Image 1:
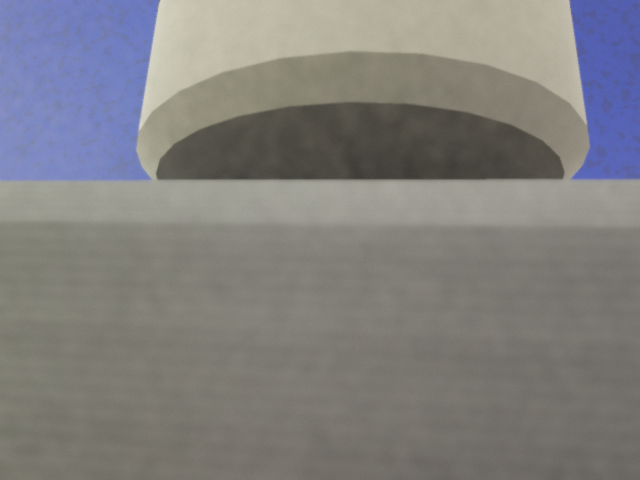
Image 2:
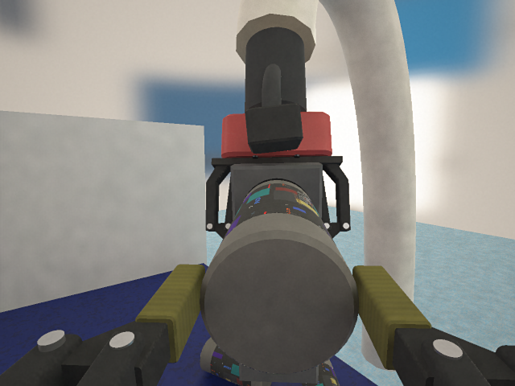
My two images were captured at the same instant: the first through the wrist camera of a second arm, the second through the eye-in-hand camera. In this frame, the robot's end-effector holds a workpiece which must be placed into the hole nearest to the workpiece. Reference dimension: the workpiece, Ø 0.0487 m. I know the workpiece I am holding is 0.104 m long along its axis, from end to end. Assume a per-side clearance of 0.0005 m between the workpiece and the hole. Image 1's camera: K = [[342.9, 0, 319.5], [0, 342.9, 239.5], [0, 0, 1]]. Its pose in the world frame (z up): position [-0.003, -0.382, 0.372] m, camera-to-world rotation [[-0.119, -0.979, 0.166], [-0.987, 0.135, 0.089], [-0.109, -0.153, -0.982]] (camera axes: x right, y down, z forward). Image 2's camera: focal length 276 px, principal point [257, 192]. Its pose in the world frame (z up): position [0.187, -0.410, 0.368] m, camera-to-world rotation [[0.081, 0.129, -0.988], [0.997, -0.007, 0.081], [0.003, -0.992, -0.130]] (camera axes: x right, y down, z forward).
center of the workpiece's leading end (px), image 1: [349, 208]
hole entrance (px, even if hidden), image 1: [348, 276]
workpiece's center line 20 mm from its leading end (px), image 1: [351, 70]
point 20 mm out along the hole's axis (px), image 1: [350, 129]
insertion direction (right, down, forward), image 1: [-0.03, 0.98, -0.21]
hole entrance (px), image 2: [276, 213]
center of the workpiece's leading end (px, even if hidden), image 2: [276, 215]
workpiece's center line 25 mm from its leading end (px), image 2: [277, 227]
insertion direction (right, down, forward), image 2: [0.07, -0.19, 0.98]
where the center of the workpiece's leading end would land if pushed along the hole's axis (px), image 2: [276, 212]
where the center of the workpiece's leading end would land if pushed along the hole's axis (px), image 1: [348, 275]
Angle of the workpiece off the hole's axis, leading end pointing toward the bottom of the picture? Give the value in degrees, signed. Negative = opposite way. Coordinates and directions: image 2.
0
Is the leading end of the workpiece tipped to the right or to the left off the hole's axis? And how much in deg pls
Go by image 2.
0°
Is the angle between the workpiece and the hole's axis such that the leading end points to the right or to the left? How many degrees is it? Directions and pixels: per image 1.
0°
